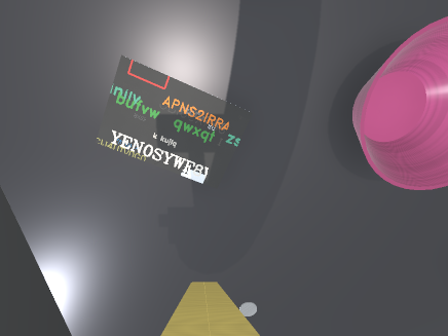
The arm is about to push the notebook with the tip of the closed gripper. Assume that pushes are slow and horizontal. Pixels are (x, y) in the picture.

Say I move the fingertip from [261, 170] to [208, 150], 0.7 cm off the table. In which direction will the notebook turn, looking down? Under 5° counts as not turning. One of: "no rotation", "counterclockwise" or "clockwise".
no rotation
